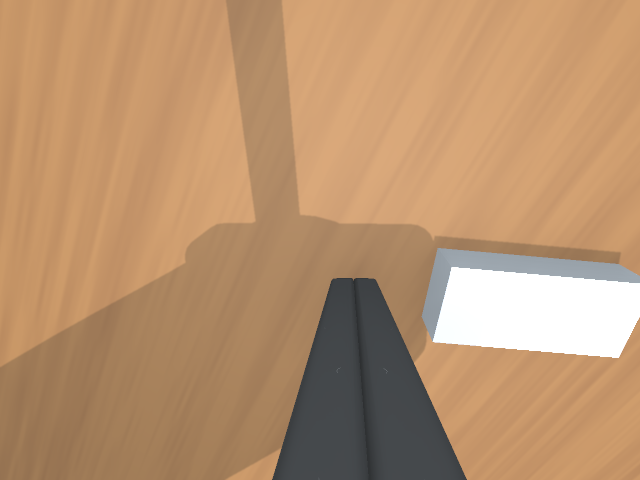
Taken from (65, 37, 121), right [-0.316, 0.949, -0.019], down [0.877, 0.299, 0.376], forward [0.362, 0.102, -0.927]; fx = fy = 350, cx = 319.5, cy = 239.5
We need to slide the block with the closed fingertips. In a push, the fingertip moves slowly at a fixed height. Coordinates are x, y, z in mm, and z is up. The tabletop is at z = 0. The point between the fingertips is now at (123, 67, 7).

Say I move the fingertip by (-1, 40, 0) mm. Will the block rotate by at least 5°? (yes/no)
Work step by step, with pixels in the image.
The push goes from (352, 285) to (450, 313).
In the image, it goes mostly right.
The center of mass is at (527, 302).
The push's line passes below the center of mass.
Pushing right, below the center of mass, turns it counterclockwise.
Answer: yes

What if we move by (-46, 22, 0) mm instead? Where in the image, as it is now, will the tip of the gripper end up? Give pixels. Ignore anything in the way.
(463, 188)
